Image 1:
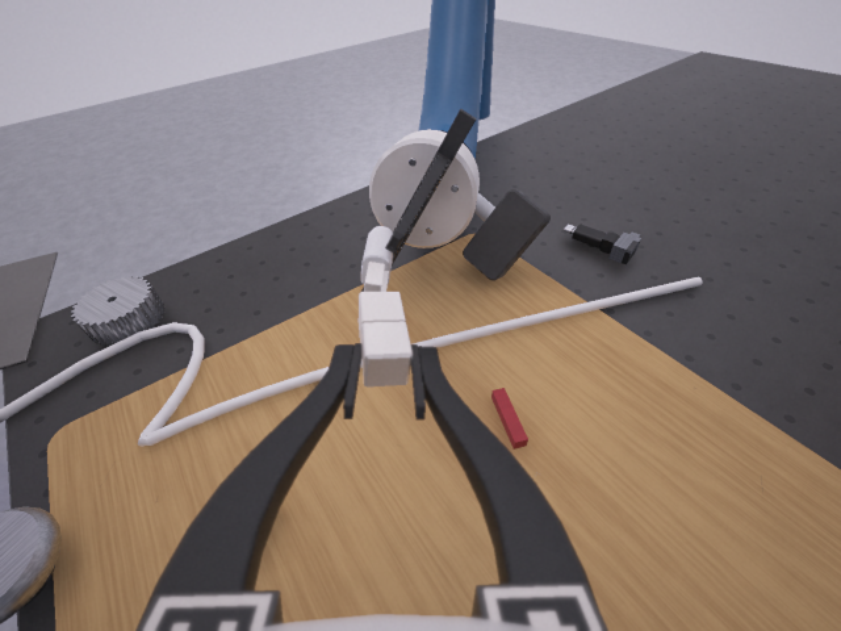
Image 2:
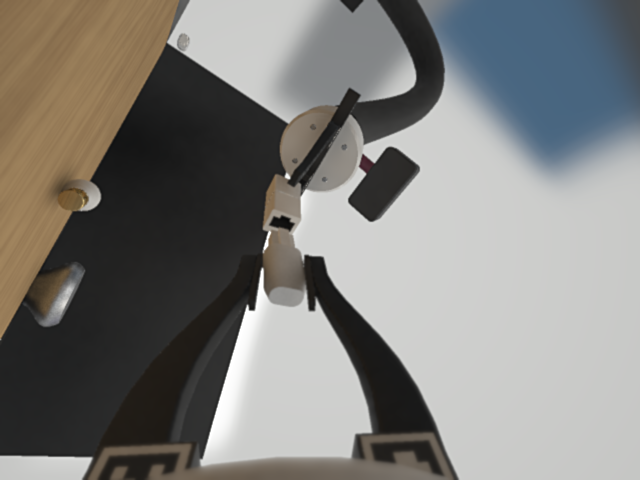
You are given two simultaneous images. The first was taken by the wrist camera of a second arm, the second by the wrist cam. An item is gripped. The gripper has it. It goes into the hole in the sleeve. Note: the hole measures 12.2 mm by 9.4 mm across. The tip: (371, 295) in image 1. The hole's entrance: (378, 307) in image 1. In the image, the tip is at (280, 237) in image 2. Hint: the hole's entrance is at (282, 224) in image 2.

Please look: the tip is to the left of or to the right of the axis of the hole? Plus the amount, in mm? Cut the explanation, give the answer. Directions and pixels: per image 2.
left, 0.6 mm
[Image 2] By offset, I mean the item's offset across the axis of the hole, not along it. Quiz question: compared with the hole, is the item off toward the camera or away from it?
Away from it
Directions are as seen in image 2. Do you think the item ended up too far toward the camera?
No
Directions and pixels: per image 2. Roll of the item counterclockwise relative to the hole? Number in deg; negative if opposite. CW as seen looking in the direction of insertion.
3.5
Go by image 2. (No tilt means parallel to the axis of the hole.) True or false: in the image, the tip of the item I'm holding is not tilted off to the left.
False
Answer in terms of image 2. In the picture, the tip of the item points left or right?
left
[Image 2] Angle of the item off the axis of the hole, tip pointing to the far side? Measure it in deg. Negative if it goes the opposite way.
9.9
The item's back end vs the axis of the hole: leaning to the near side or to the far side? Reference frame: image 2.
near side
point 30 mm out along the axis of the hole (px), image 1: (372, 264)
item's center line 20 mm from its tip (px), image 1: (376, 266)
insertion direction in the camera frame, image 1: [0.17, 0.66, -0.73]
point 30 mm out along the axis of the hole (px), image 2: (280, 268)
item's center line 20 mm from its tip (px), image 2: (282, 261)
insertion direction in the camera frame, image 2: [-0.06, -0.70, 0.71]
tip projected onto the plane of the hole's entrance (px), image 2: (280, 227)
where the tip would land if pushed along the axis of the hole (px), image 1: (373, 307)
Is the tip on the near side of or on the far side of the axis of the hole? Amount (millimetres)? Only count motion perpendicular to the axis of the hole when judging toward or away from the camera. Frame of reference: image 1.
near side, 0.5 mm
